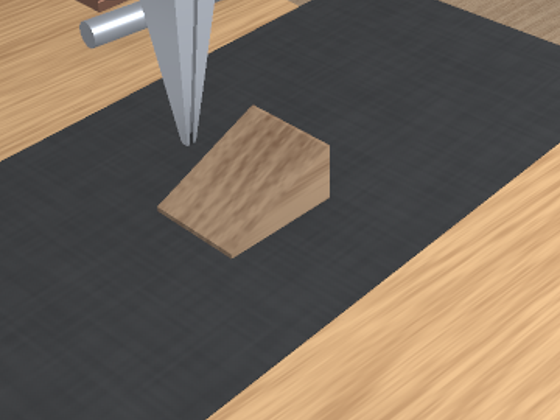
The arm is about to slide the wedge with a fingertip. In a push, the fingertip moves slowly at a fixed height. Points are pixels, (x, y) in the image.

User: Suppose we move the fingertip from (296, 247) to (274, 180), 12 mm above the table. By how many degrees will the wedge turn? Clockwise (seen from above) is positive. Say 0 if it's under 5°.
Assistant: -12

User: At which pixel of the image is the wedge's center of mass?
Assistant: (257, 178)

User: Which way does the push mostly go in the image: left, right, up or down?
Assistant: up
